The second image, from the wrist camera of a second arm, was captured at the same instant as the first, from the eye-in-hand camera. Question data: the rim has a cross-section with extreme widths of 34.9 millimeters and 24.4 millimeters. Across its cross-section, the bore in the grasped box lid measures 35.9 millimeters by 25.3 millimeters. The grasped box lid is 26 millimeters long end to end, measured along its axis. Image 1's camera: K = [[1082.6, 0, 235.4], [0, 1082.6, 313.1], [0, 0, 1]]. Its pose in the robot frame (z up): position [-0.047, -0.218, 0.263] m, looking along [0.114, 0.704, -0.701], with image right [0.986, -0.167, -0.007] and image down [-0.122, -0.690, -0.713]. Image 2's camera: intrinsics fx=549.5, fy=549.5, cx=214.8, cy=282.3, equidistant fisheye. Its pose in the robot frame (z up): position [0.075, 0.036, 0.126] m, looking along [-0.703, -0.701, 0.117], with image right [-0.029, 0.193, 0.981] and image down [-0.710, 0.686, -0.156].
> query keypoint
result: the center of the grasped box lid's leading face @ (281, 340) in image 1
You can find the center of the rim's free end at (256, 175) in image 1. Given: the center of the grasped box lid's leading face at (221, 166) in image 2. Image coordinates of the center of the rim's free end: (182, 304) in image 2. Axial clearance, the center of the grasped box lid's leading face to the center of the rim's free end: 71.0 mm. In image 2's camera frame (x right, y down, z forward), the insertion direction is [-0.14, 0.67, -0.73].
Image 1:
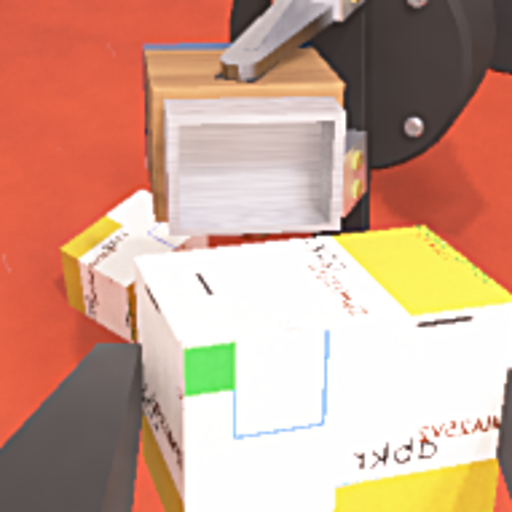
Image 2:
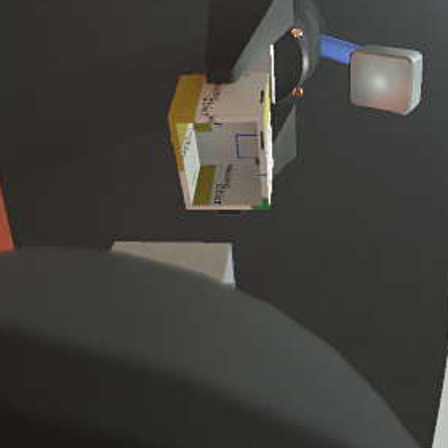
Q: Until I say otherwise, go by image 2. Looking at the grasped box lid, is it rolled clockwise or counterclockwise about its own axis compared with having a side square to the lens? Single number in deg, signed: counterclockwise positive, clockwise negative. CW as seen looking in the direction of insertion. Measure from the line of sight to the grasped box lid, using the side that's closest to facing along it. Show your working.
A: Across its leading end, its midline runs from (177, 167) to (267, 166)
Square to the camera, that would run from (176, 159) to (266, 173)
So it's rolled about 13° clockwise
Answer: -13
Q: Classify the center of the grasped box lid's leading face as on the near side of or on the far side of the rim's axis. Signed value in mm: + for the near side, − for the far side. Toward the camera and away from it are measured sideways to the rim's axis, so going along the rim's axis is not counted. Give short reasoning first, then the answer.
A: Image 2: leading end at (221, 166), rim at (182, 304)
Image 1: leading end at (281, 340), rim at (256, 175)
Let g be the gap along the axis, d the offset away from image 2's camera, and s the offset to the right in image 2
s ≈ 0.7 mm
In image 2 it looks 47.1 mm out along the axis: 0.72 g - 0.69 d = 47.1
In image 1 it looks -5.7 mm across the axis (right is positive): -1.0 d + 0.08 s = -5.7
Solving: g = 70.9 mm, d = 5.8 mm
Answer: -5.8
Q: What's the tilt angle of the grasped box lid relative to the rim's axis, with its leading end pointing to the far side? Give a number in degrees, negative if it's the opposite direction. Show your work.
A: Leading end at (221, 166)
20 mm back along its center line: (227, 130)
If it were straight, that would be at (229, 139)
The difference has a component of 8.0 px to the near side
At about 2.44 px/mm, that's 8.0 / 2.44 = 3.3 mm
Its tail end leans asin(3.3 / 20) = 9° that way, so its leading end points to the far side
Answer: +9
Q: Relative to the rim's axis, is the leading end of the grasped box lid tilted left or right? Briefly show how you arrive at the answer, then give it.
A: Leading end at (221, 166)
20 mm back along its center line: (227, 130)
If it were straight, that would be at (229, 139)
The difference has a component of 3.6 px left
At about 2.79 px/mm, that's 3.6 / 2.79 = 1.3 mm
Its tail end leans asin(1.3 / 20) = 4° that way, so its leading end points right
Answer: Right
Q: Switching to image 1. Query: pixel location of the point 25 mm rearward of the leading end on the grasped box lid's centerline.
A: (348, 433)
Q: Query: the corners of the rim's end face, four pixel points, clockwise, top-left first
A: (167, 117), (346, 113), (340, 230), (169, 236)
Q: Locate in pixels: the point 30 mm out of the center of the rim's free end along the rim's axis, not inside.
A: (278, 228)
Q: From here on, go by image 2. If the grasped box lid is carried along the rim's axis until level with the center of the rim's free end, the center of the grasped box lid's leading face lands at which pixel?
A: (180, 321)
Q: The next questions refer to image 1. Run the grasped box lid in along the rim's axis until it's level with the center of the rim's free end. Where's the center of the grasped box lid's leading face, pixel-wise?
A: (228, 182)
